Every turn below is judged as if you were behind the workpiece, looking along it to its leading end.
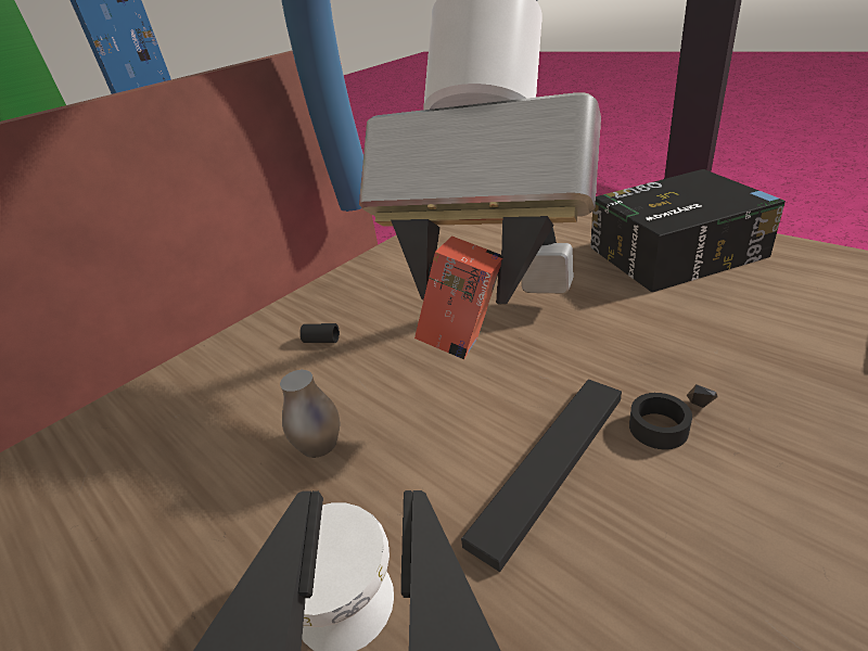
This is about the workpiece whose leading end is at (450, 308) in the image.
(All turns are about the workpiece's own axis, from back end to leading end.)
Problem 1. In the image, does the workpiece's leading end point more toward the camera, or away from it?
Toward
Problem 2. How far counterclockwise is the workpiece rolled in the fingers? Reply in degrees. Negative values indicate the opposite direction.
+22
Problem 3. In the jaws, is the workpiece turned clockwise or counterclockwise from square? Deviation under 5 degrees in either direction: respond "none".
Counterclockwise
